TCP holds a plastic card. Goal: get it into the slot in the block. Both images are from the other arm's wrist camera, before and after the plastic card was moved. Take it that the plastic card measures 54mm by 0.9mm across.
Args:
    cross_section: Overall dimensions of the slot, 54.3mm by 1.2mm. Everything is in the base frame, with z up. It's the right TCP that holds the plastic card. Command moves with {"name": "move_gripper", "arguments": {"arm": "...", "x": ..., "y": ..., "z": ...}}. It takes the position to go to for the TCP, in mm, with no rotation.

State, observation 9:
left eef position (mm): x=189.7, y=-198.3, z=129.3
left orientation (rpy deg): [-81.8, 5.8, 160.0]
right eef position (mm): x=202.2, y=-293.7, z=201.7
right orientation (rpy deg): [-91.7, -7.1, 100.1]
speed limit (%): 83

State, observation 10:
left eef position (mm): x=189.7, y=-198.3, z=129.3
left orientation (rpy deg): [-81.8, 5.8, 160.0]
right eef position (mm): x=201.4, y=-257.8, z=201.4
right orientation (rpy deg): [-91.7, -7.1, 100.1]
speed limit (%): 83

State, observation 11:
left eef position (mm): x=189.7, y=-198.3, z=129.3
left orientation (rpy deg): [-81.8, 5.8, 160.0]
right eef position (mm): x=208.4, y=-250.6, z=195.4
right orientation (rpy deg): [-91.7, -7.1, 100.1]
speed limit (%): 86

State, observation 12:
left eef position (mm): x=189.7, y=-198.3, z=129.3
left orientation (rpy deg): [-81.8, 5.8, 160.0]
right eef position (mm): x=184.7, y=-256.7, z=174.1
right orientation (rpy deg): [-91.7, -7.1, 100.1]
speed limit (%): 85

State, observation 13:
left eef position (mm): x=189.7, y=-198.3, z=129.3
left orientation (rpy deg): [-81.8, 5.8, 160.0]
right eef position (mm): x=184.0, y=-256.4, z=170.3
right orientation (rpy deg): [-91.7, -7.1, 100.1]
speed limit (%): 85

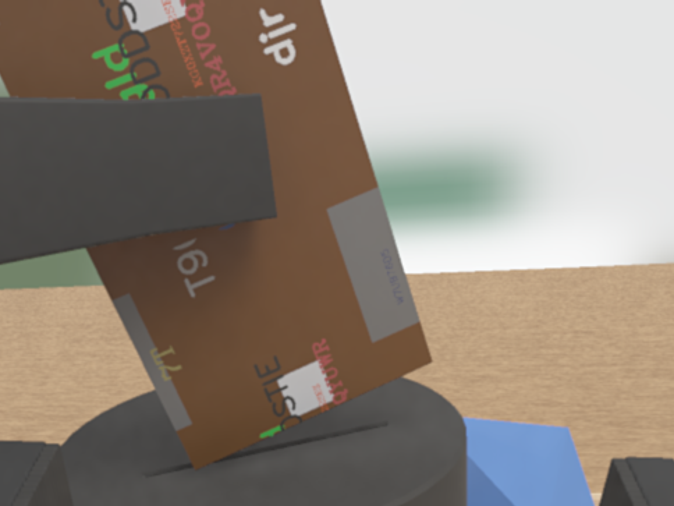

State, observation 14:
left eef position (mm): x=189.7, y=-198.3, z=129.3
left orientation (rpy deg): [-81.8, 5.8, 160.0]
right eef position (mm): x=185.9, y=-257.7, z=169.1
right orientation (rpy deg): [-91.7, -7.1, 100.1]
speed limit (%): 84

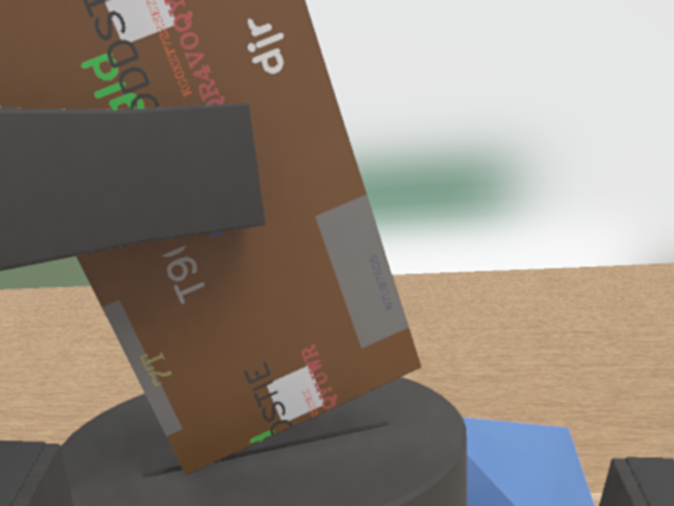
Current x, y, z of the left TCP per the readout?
x=189.7, y=-198.3, z=129.3
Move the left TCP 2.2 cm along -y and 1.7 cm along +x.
{"name": "move_gripper", "arguments": {"arm": "left", "x": 206.7, "y": -220.3, "z": 129.3}}
